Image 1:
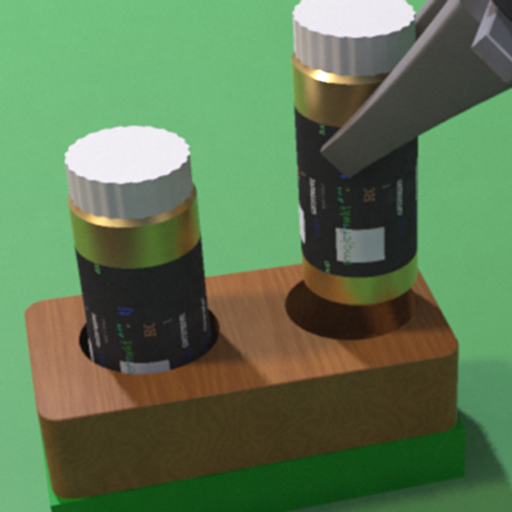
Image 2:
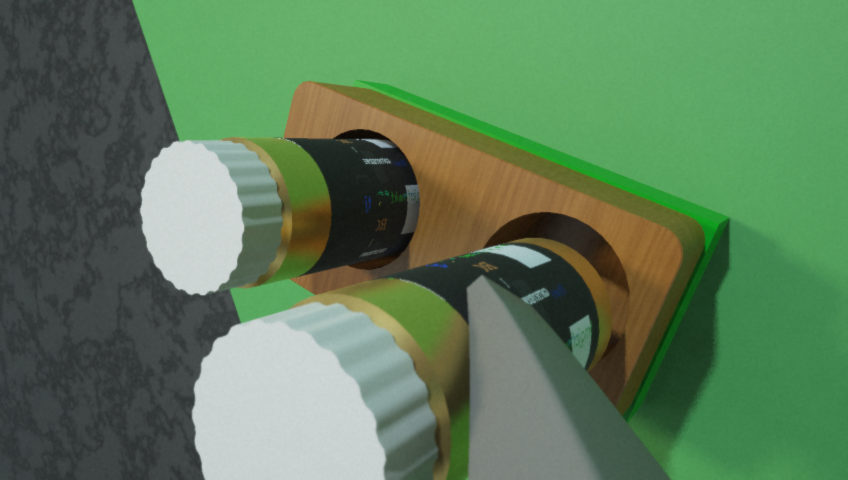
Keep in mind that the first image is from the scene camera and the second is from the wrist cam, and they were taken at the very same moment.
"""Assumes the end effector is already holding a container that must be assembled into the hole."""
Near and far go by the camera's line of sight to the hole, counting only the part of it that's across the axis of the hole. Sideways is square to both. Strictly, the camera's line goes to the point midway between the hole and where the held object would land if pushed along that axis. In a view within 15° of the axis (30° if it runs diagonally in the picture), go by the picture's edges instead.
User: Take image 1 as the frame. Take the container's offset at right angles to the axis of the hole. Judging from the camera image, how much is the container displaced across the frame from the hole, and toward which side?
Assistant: 3.2 mm toward the right
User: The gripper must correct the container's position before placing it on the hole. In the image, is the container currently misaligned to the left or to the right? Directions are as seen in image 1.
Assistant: To the right
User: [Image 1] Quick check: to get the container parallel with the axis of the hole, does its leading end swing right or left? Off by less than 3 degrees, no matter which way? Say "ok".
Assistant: ok
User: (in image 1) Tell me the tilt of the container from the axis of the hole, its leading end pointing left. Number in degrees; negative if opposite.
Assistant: 0
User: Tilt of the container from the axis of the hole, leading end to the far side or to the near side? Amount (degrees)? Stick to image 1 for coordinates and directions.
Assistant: 0 degrees
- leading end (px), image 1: (360, 277)
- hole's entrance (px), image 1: (351, 302)
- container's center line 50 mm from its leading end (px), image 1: (357, 142)
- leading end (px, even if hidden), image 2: (540, 310)
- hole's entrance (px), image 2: (546, 293)
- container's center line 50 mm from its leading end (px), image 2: (439, 364)
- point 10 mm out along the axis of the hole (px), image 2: (532, 301)
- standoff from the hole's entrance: 10.1 mm
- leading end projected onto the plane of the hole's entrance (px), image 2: (554, 302)
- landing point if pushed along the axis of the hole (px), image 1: (360, 303)
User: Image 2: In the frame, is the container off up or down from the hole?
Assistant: down
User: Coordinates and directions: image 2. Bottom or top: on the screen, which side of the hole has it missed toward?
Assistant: bottom
